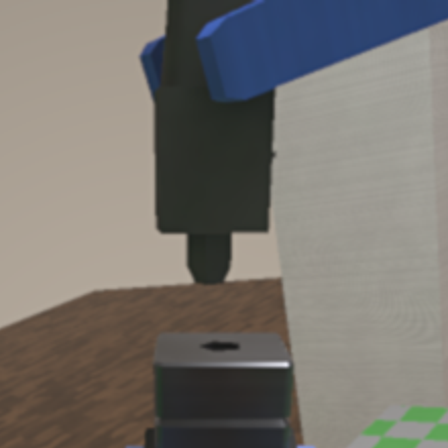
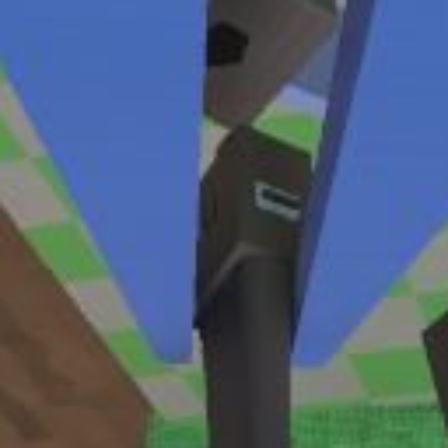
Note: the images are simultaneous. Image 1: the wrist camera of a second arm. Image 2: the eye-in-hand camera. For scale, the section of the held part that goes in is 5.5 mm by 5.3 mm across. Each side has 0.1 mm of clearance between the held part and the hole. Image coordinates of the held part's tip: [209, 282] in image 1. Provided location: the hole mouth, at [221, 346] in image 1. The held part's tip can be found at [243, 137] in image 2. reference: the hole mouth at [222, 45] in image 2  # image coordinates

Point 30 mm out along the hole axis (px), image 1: [226, 87]
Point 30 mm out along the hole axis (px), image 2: [224, 274]
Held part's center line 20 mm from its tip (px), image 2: [246, 291]
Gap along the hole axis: 8.7 mm
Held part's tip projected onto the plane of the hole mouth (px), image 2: [242, 74]
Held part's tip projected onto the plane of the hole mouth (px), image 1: [208, 353]
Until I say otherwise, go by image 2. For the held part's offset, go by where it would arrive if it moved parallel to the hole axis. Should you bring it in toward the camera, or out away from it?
In toward the camera
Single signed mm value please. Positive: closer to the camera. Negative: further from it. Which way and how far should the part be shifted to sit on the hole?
3.7
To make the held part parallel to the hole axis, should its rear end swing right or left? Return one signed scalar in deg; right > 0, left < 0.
0
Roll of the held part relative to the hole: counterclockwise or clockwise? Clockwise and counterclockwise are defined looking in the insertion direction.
Counterclockwise
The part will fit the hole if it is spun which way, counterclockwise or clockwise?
clockwise
